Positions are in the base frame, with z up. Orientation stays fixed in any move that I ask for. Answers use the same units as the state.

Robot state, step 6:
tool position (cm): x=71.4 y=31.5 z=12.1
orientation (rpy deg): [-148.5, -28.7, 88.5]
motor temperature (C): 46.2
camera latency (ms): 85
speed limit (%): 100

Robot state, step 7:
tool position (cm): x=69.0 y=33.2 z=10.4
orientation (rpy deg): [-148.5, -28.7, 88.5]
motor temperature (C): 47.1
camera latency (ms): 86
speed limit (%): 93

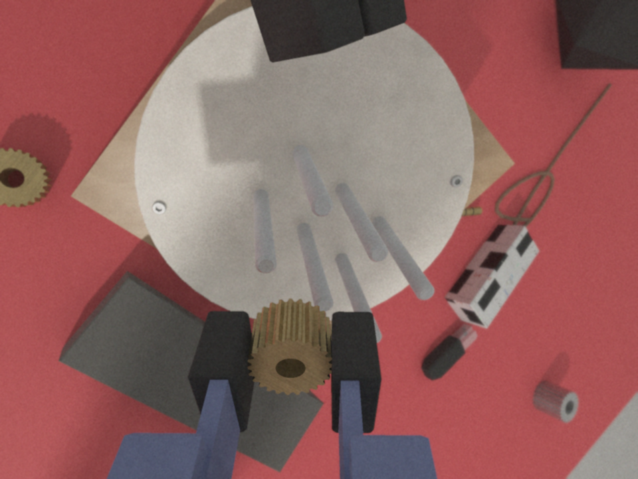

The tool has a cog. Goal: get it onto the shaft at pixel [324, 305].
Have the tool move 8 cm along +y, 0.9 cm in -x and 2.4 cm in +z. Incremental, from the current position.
x=-0.9 y=8.0 z=2.4
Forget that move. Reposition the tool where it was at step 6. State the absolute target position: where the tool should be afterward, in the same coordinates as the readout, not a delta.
x=71.4 y=31.5 z=12.1
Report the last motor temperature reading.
47.1 C
